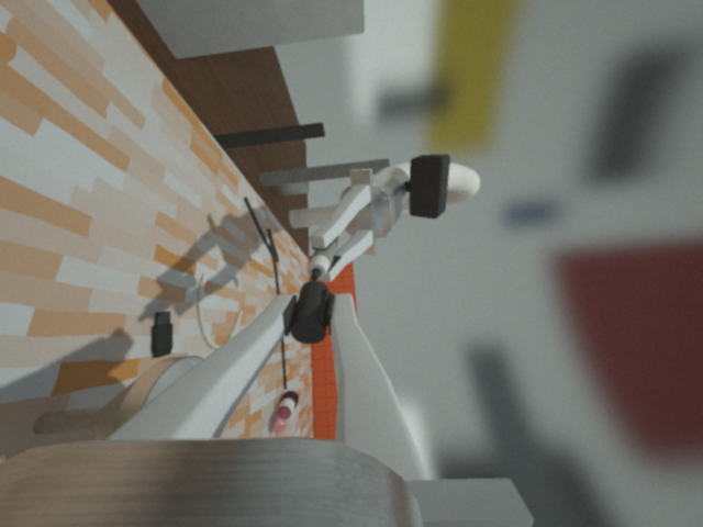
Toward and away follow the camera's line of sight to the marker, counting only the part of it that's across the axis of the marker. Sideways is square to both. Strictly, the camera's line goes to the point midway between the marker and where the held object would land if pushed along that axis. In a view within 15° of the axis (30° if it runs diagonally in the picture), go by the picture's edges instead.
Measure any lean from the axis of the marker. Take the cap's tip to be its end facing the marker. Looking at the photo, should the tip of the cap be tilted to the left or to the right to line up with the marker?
To the right.

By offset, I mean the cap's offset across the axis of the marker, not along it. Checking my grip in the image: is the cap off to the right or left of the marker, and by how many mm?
Right, 3.7 mm

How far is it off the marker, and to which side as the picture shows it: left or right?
3.7 mm to the right

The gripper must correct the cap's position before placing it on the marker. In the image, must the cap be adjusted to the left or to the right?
To the left

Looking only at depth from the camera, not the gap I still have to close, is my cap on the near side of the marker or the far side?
It's on the far side.

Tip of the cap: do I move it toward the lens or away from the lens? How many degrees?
Away from the lens, 7°

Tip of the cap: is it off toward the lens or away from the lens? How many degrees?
Toward the lens, 7°
